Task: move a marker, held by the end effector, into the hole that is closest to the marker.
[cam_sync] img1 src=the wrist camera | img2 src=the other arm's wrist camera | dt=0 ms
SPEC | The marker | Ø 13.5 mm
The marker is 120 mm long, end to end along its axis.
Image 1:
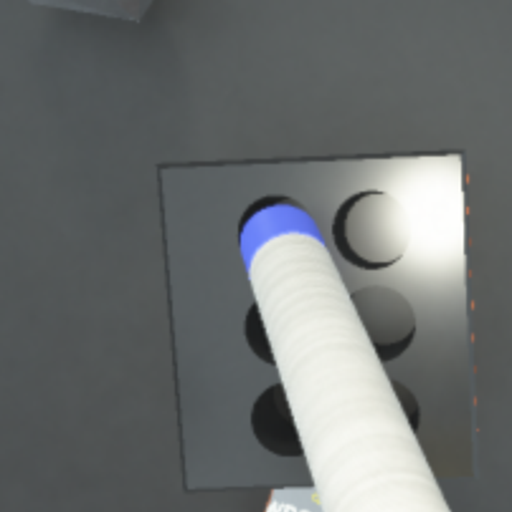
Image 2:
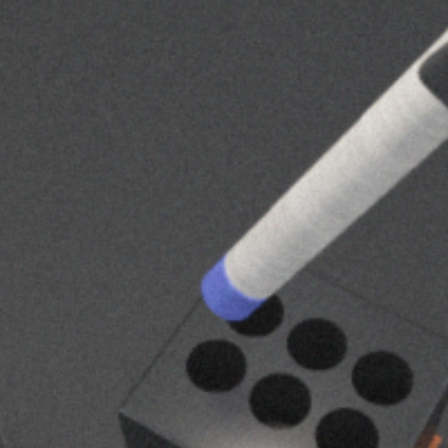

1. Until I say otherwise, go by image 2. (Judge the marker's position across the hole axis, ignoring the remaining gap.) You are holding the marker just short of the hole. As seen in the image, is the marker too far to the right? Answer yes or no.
Yes
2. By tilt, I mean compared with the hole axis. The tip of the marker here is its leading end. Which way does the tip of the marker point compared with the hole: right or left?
Left
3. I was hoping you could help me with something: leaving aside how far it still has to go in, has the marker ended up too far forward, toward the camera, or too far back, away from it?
back
